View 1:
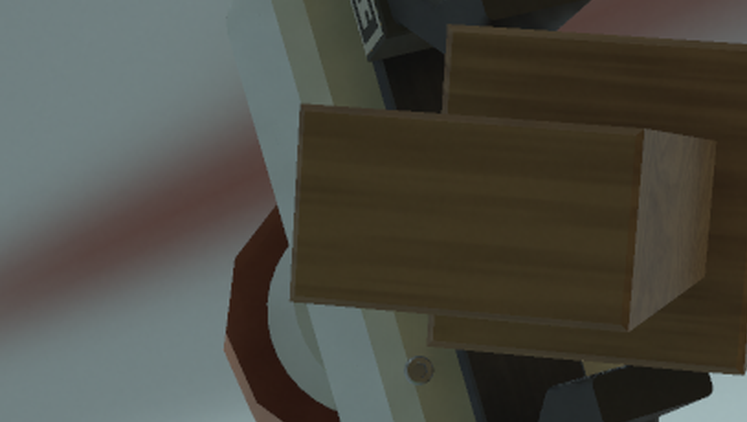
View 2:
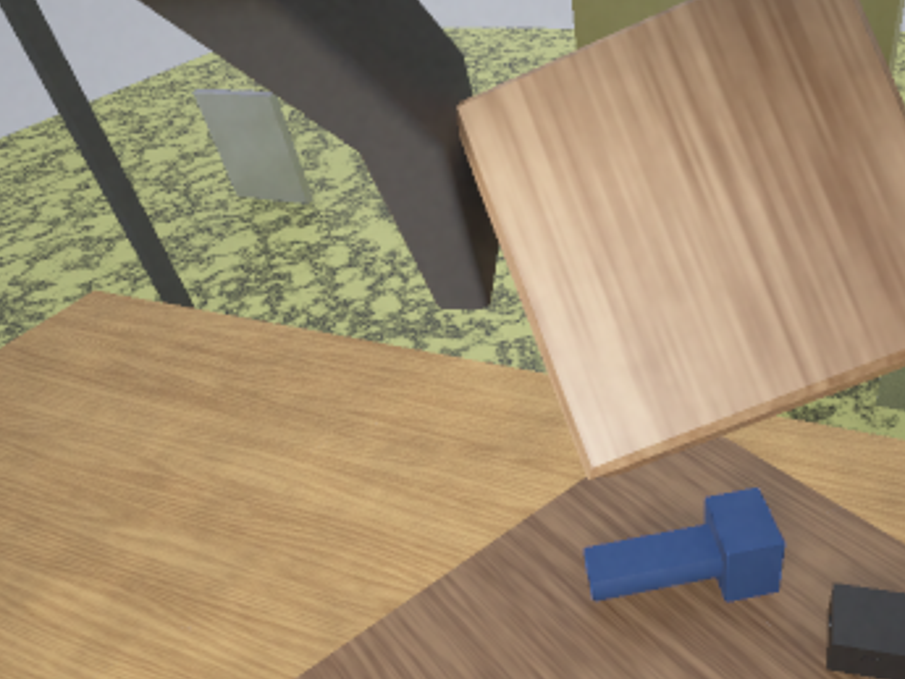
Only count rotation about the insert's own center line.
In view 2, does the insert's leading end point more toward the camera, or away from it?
away

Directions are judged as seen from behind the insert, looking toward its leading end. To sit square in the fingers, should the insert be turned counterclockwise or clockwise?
clockwise
